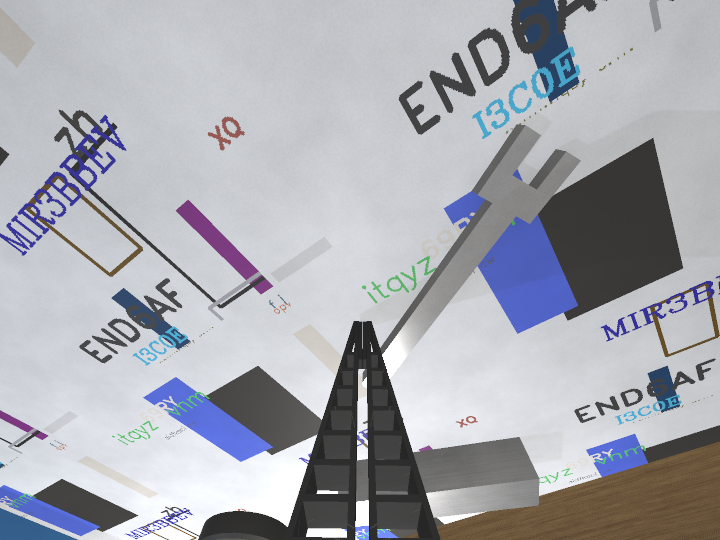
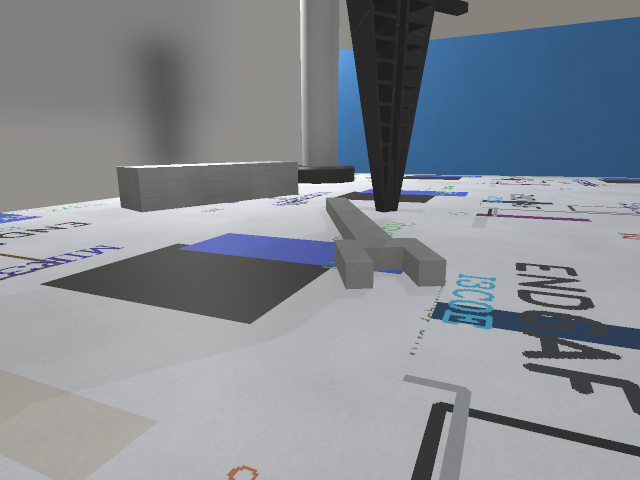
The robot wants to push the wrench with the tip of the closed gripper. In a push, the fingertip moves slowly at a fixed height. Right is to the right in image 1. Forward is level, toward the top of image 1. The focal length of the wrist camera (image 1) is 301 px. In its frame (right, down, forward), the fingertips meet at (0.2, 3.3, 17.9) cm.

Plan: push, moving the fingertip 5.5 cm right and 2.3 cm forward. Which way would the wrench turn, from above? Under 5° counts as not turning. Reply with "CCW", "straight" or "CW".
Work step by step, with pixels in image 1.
The push goes from (362, 325) to (461, 293).
In image 1, it goes mostly right.
The center of mass is at (448, 278).
The push's line passes below the center of mass.
Pushing right, below the center of mass, turns it counterclockwise.
Answer: CCW
